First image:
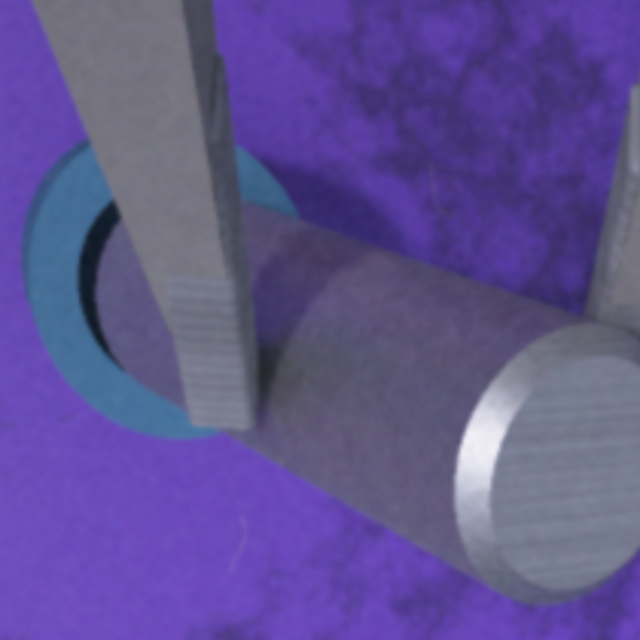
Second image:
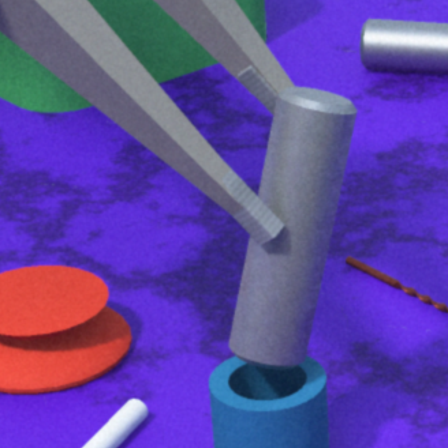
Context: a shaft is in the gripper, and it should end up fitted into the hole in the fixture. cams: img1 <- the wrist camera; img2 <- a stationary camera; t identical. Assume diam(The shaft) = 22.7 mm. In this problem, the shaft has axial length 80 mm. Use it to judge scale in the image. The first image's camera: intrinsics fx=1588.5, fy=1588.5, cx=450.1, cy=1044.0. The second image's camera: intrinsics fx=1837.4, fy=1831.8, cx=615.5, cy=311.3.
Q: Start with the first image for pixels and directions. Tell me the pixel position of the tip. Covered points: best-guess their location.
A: [182, 292]
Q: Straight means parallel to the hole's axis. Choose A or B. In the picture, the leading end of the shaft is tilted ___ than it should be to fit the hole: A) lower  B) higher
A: B
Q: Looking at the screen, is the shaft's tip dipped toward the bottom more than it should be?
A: No
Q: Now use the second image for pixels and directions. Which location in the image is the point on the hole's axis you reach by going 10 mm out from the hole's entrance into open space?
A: [265, 350]
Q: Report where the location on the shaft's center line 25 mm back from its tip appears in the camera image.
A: [282, 278]
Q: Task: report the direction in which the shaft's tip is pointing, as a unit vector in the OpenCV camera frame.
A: [-0.24, 0.93, 0.26]
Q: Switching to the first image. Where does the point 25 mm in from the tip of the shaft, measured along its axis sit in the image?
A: [280, 337]
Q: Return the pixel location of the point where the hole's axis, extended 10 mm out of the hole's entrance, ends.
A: [185, 295]
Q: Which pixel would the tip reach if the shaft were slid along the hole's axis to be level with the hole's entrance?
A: [175, 287]
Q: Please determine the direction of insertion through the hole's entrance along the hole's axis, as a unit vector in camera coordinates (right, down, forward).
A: [-0.26, -0.48, 0.84]
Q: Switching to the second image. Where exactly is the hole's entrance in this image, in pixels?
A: [267, 379]
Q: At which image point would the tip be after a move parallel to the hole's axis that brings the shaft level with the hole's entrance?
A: [267, 379]
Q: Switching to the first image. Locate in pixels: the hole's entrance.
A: [175, 288]
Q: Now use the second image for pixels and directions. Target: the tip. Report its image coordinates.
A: [266, 357]
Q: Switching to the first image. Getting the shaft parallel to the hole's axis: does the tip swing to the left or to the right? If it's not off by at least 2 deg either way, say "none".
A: right
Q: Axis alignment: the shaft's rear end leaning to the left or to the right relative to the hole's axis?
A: right
